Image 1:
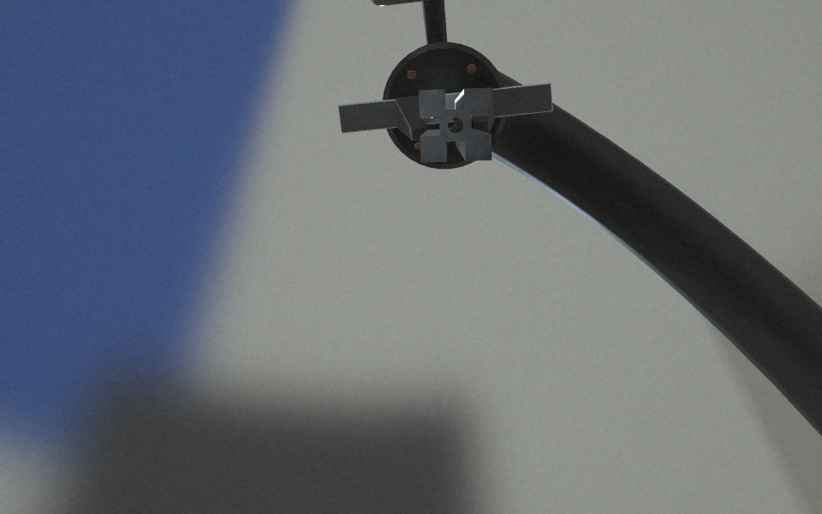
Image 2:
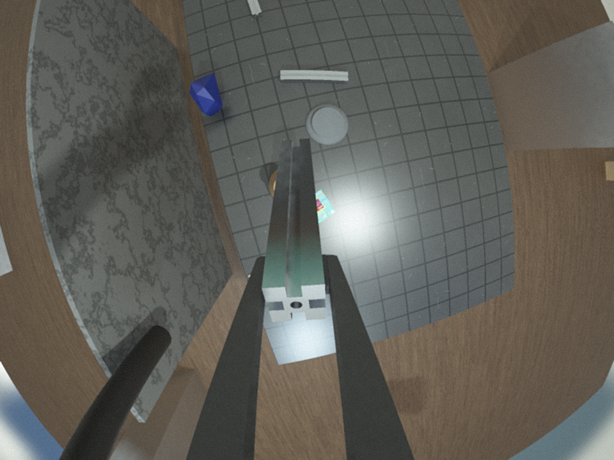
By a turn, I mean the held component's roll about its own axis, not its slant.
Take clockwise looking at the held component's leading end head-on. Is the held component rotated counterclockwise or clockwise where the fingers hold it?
Clockwise
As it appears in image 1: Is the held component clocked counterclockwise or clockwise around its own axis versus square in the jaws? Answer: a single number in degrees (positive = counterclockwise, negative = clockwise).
-4.0
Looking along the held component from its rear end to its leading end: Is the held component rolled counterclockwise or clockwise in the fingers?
Counterclockwise
